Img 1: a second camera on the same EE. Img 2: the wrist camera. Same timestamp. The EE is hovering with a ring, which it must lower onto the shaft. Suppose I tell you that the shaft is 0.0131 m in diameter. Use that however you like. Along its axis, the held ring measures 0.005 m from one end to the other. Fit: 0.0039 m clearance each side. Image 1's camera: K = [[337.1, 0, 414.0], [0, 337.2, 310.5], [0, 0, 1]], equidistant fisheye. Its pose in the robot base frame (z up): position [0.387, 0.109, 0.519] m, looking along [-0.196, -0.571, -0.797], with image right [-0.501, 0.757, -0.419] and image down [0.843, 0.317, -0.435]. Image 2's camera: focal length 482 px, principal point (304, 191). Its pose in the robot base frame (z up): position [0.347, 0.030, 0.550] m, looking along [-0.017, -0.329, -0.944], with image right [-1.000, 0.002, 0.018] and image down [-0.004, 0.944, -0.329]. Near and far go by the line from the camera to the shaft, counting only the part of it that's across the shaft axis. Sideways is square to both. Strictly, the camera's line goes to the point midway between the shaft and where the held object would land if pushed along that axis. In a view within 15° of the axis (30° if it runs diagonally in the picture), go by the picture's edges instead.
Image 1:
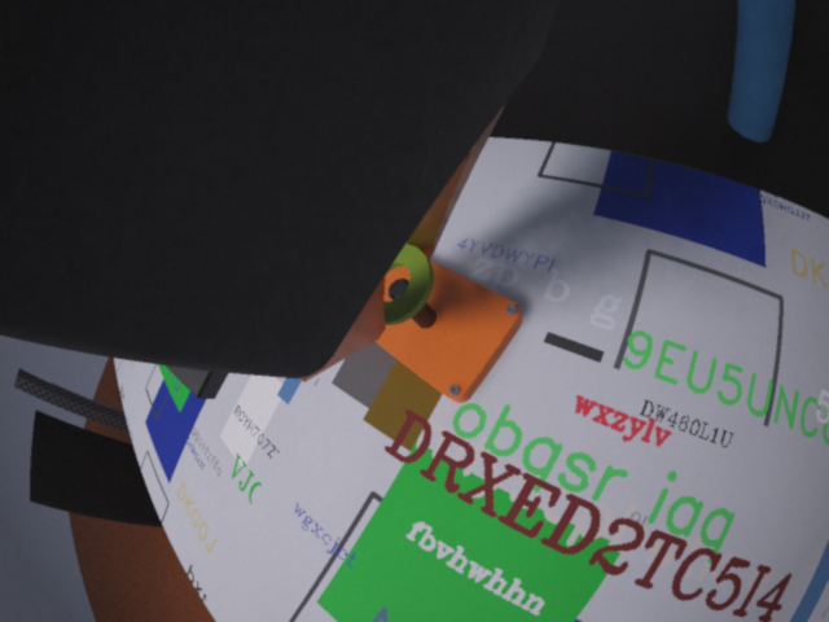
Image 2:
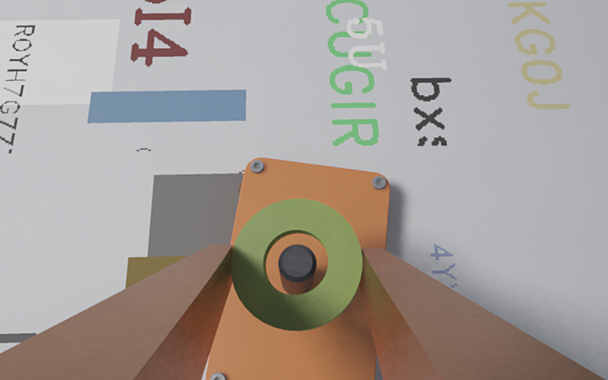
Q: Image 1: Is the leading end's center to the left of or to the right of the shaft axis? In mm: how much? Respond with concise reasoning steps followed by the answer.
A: Leading end at (396, 285), shaft at (397, 287)
Gap along the axis ≈ 2.9 mm
Pushed straight on, it lands at (399, 288)
Its miss has a component of 0.8 px to the right
Scale that way ≈ 1.93 px/mm
Offset = 0.8 / 1.93 = 0.4 mm
Final answer: 0.4 mm right
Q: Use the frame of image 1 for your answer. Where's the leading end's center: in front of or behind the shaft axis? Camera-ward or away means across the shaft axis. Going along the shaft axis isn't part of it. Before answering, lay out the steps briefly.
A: Leading end at (396, 285), shaft at (397, 287)
Gap along the axis ≈ 2.9 mm
Pushed straight on, it lands at (399, 288)
Its miss has a component of 1.8 px toward the viewer
Scale that way ≈ 1.44 px/mm
Offset = 1.8 / 1.44 = 1.2 mm
Final answer: In front
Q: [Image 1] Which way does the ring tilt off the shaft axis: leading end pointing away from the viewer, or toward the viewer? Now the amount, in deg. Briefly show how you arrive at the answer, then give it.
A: If it were straight, the ring would be seen about 42° from end-on
It's seen about 40° from end-on
Its tail end leans 42 - 40 = 2° toward the viewer, so its leading end points away from the viewer
Final answer: 2° away
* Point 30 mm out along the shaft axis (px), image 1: (367, 255)
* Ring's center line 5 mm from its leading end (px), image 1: (391, 281)
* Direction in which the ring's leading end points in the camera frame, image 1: [0.48, 0.32, 0.82]
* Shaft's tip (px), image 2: (297, 262)
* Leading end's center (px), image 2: (297, 264)
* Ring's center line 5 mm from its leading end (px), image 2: (295, 261)
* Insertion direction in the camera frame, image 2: [-0.02, 0.33, 0.94]
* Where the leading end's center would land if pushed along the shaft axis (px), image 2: (297, 266)
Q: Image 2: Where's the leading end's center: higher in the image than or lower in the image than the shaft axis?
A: Lower
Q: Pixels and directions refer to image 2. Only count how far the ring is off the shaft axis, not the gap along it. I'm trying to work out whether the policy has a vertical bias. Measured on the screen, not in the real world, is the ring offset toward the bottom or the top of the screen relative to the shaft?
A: Bottom
